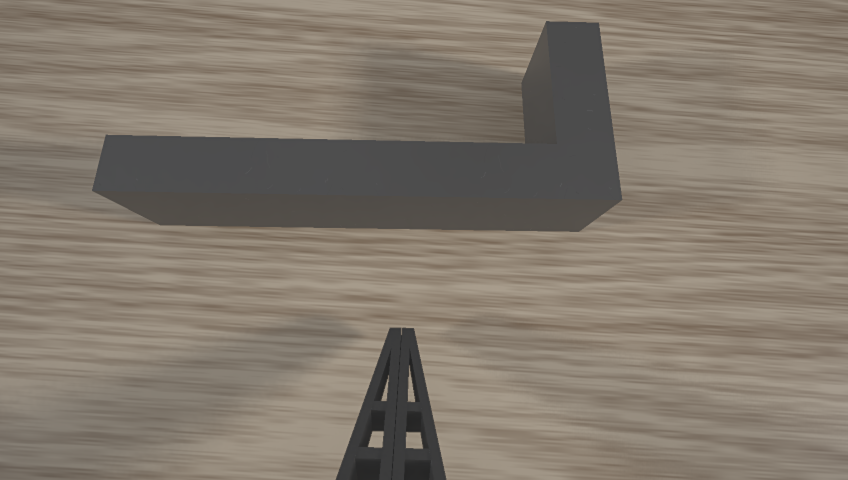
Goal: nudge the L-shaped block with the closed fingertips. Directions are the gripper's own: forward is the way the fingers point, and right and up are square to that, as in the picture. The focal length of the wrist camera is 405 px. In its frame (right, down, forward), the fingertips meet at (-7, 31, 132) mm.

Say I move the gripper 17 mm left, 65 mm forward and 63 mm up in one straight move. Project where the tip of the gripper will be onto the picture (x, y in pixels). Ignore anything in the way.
(363, 77)

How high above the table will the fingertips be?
21 mm

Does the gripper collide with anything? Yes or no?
Yes
